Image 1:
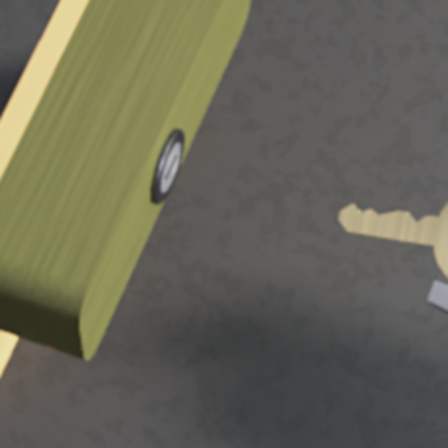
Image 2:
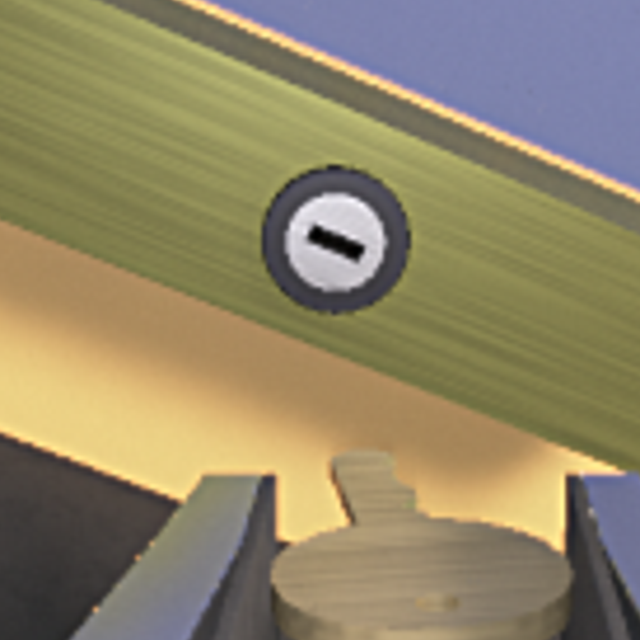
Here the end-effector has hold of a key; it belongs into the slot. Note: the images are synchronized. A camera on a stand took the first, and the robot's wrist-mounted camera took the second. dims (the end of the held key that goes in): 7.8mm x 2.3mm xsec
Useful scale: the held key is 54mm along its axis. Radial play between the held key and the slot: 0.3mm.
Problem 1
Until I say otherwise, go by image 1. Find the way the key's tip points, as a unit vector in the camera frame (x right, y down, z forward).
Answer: [-0.96, -0.17, 0.22]

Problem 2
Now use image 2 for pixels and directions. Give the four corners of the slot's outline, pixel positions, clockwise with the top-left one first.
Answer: (312, 222), (366, 245), (359, 263), (304, 240)

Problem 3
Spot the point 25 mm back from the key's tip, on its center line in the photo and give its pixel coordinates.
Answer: (394, 530)

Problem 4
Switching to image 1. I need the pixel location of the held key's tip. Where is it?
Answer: (340, 216)

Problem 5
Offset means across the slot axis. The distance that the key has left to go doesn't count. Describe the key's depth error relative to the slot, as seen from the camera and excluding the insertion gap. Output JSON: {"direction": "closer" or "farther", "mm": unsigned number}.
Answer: {"direction": "farther", "mm": 15}

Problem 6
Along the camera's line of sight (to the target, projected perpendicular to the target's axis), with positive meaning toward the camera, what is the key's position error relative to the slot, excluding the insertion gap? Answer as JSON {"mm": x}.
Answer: {"mm": -15}

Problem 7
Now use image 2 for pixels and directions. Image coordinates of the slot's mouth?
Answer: (335, 242)

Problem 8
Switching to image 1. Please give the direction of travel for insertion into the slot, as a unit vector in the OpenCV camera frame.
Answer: [-0.94, -0.31, 0.15]

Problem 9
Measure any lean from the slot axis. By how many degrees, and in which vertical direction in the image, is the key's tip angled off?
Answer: 9° down

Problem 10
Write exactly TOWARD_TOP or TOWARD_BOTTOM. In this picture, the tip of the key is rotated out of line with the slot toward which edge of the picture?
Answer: TOWARD_BOTTOM

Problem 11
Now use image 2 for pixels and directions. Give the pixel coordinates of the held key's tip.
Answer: (359, 458)

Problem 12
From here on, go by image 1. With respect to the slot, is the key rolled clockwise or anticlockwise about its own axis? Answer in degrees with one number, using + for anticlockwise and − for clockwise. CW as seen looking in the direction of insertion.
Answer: +24

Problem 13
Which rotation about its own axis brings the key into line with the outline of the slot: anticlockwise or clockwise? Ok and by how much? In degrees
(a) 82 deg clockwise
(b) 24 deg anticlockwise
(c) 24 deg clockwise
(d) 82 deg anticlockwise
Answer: c

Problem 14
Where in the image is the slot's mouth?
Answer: (170, 167)

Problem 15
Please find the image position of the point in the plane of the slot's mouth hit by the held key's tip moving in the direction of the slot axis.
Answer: (184, 165)

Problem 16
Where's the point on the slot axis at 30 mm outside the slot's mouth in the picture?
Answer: (276, 202)

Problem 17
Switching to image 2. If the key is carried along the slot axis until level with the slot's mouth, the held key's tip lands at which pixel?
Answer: (358, 341)

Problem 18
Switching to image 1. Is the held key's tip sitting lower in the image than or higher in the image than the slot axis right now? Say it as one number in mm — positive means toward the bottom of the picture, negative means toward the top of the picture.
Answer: -2

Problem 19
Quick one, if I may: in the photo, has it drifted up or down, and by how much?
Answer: Up, 2 mm

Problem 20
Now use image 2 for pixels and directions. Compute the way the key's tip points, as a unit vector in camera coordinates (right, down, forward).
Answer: [-0.18, -0.25, 0.95]

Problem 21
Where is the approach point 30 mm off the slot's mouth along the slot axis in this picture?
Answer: (332, 302)

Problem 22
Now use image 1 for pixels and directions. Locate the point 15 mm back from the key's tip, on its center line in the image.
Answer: (394, 224)

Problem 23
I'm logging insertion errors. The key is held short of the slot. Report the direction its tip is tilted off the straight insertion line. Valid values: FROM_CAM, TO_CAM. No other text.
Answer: FROM_CAM

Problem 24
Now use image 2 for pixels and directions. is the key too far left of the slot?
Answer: no

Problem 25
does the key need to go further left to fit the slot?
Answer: yes
